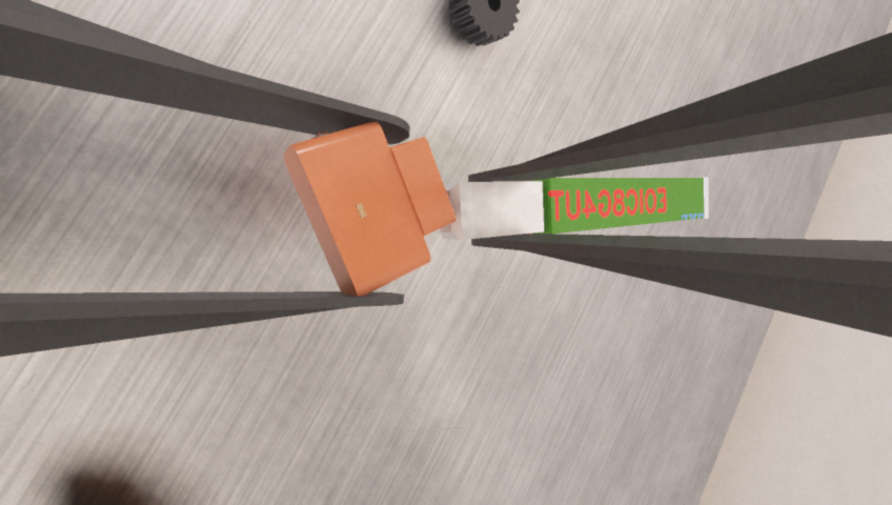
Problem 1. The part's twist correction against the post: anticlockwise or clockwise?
The twist correction is clockwise.
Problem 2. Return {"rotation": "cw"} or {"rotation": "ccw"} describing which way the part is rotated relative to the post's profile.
{"rotation": "ccw"}
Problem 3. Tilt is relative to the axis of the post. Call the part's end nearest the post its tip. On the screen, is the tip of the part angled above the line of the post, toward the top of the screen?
Yes
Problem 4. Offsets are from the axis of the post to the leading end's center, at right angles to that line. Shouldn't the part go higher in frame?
No
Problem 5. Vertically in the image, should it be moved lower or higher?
Lower
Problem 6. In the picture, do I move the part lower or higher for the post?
Move it lower in the picture.
